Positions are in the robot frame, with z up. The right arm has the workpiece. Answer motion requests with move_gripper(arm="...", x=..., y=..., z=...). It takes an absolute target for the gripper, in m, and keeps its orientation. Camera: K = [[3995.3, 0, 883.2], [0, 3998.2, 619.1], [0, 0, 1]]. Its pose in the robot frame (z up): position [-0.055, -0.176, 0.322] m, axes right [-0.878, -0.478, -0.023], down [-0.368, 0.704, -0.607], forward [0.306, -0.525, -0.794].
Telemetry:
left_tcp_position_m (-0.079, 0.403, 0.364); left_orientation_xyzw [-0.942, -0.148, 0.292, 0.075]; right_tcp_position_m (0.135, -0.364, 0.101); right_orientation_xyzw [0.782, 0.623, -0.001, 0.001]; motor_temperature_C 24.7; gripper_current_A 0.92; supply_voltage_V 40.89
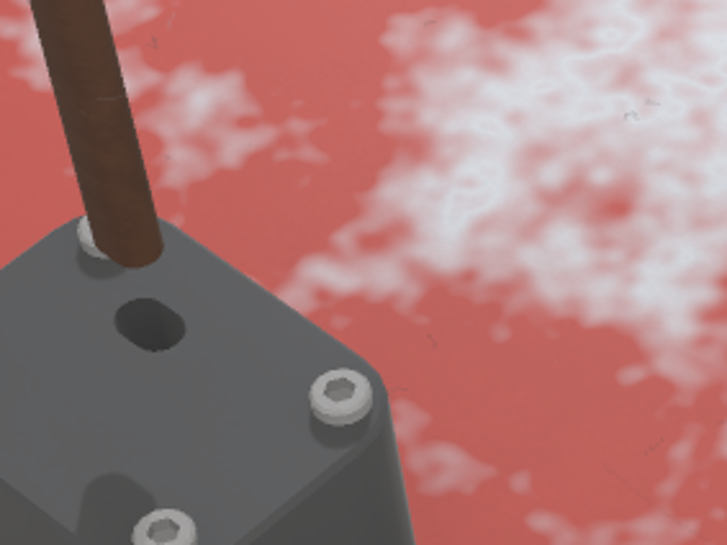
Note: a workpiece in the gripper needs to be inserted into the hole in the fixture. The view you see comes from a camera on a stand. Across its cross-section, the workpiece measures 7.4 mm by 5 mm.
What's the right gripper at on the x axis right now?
0.135 m
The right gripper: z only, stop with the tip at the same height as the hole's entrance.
move_gripper(arm="right", x=0.135, y=-0.364, z=0.089)
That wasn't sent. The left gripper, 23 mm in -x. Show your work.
Now at (-0.079, 0.403, 0.364)
Move by (-0.023, 0.000, 0.000)
x: -0.079 - 0.023 = -0.102
y: 0.403 + 0.000 = 0.403
z: 0.364 + 0.000 = 0.364
=> move_gripper(arm="left", x=-0.102, y=0.403, z=0.364)
